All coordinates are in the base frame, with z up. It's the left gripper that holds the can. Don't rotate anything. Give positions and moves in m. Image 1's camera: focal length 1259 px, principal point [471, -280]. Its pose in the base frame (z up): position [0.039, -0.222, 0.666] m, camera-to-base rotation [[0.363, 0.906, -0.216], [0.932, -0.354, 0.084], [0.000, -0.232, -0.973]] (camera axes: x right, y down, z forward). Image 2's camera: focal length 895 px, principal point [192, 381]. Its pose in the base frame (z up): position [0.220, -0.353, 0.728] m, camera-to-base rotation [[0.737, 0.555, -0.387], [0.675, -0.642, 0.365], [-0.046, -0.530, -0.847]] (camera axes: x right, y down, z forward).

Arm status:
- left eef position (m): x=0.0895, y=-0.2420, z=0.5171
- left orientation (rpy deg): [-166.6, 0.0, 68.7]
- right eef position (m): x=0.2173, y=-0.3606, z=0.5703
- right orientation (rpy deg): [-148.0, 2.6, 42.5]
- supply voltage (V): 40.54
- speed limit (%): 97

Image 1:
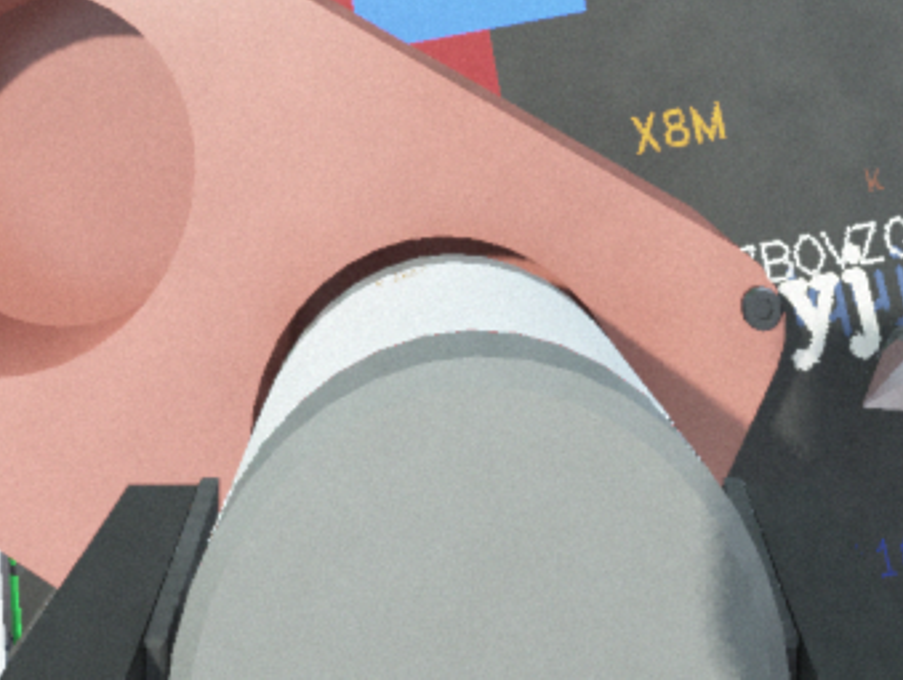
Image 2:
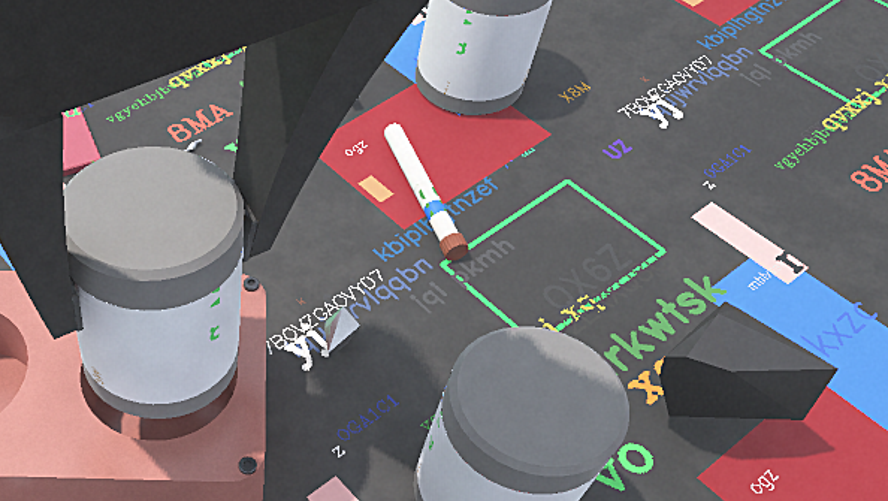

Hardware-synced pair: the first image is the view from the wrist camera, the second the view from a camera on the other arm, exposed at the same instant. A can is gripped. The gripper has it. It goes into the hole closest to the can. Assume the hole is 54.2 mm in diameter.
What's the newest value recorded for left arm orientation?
[-166.6, 0.0, 68.7]

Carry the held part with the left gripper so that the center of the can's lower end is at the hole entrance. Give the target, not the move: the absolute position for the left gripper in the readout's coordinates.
x=0.0891, y=-0.2432, z=0.5096
